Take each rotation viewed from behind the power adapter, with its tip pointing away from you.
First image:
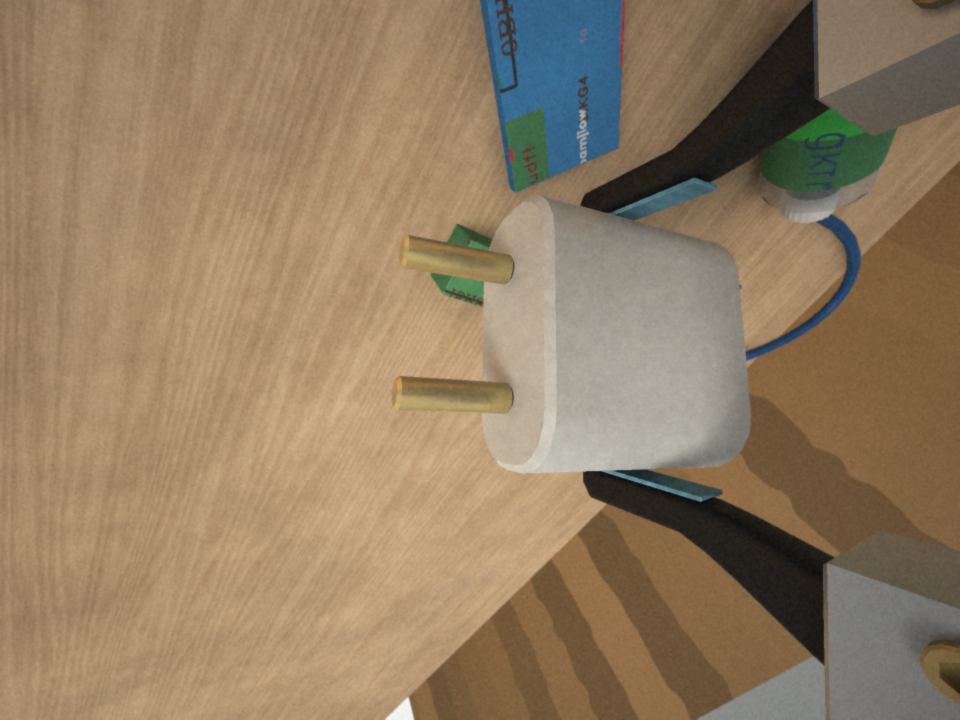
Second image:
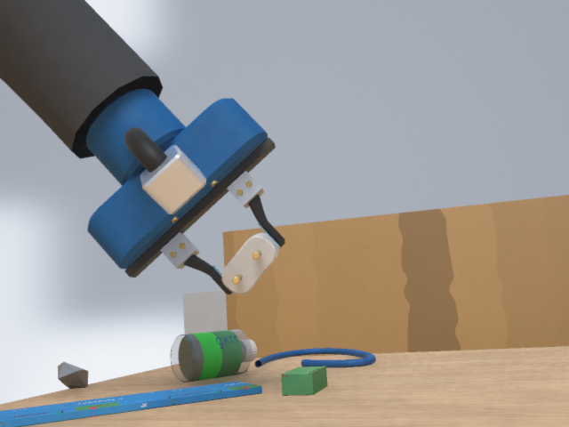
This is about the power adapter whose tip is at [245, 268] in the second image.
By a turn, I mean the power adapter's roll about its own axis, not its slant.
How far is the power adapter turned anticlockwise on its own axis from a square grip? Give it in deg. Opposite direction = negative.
-7.7

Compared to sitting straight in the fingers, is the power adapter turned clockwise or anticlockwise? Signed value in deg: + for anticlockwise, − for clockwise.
-7.7
